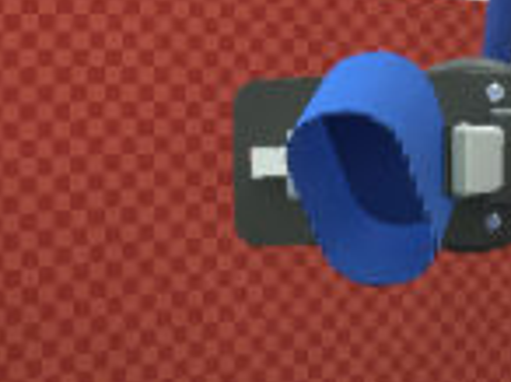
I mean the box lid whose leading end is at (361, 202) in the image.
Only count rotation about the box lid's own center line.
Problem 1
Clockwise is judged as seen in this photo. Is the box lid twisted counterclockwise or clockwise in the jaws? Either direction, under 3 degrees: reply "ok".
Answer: counterclockwise
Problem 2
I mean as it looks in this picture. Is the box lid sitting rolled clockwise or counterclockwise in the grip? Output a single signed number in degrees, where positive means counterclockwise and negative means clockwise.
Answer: 12
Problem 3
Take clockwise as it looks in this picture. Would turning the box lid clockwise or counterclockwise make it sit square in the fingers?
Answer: clockwise
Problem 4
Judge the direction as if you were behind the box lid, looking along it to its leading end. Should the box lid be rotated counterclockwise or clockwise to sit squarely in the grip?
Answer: counterclockwise
